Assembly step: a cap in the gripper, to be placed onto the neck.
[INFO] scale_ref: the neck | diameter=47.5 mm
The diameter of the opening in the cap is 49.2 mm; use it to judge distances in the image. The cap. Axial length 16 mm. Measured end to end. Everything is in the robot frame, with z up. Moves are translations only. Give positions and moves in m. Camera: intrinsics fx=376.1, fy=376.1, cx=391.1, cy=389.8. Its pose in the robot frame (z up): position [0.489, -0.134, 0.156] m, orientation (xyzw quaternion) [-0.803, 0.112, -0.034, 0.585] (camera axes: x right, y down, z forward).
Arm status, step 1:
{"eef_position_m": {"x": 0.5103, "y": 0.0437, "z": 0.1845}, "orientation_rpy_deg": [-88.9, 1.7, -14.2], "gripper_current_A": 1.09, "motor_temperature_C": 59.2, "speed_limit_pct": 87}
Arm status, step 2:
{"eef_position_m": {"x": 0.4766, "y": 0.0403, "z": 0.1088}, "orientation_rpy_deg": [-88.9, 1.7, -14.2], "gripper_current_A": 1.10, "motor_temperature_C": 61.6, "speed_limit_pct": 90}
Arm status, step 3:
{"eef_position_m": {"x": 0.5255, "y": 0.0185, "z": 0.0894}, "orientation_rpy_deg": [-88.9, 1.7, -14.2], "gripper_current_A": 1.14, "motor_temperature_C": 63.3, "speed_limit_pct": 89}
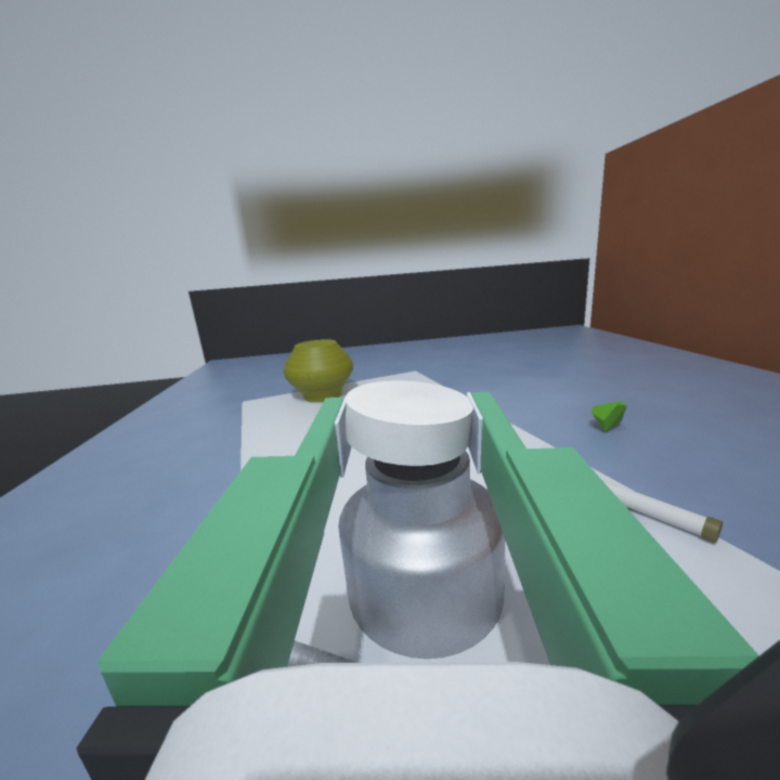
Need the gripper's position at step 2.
{"x": 0.4766, "y": 0.0403, "z": 0.1088}
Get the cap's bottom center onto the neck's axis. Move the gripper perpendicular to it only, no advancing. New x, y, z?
{"x": 0.5304, "y": 0.0226, "z": 0.0894}
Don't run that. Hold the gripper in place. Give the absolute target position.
{"x": 0.5255, "y": 0.0185, "z": 0.0894}
